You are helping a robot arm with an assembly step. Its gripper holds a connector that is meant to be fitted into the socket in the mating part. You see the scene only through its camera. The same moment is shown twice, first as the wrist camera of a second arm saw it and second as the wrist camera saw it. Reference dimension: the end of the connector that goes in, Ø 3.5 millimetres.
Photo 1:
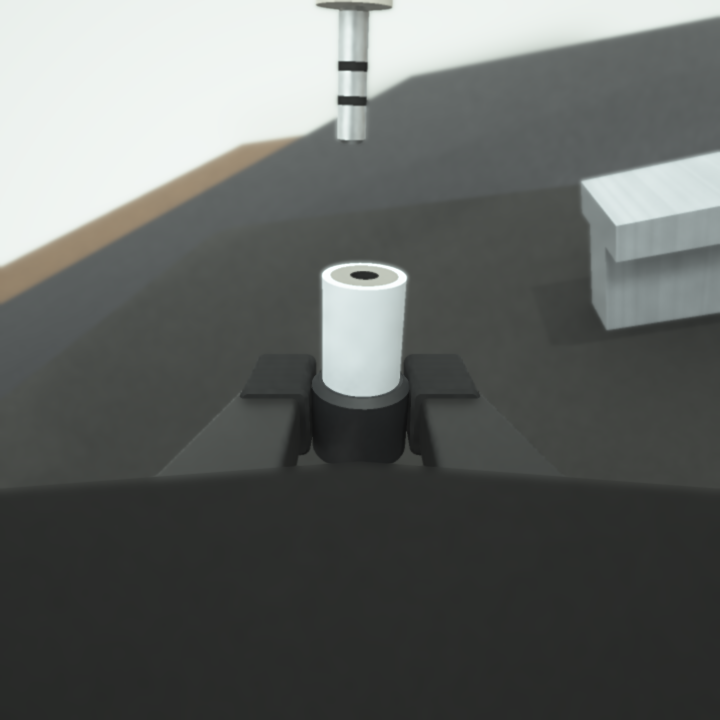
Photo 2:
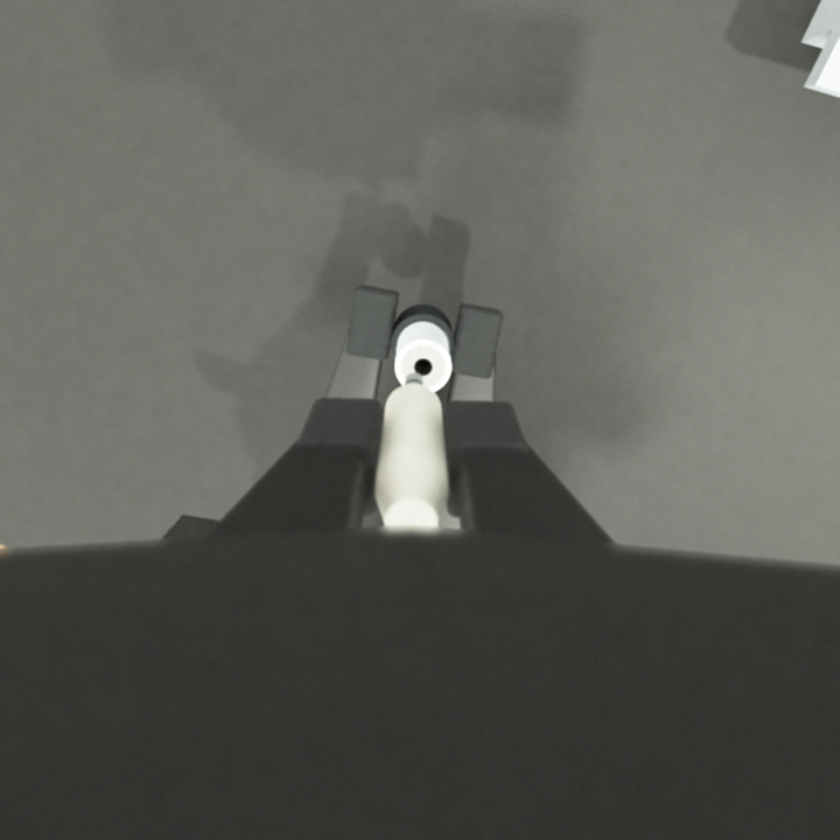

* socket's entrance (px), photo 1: (364, 275)
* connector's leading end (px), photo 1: (351, 143)
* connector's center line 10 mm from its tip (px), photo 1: (353, 48)
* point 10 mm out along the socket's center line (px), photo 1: (367, 196)
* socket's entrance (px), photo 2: (423, 367)
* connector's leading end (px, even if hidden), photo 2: (414, 381)
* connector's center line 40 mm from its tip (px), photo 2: (411, 490)
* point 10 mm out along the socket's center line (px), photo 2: (423, 383)
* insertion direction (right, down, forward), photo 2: [0.00, -0.37, 0.93]
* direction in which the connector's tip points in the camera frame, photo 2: [0.00, -0.37, 0.93]
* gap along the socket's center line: 16 mm
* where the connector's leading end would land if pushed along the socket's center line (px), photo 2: (414, 355)
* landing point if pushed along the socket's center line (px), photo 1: (348, 270)
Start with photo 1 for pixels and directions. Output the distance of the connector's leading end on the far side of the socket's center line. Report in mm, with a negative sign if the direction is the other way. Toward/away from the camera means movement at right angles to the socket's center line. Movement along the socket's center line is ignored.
2
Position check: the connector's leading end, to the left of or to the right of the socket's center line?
left
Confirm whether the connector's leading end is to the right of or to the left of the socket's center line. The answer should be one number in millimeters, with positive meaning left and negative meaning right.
2
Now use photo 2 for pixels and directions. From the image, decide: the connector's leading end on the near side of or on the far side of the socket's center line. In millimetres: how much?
near side, 2 mm
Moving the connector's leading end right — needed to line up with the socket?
yes
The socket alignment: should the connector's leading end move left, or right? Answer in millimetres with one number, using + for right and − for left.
2
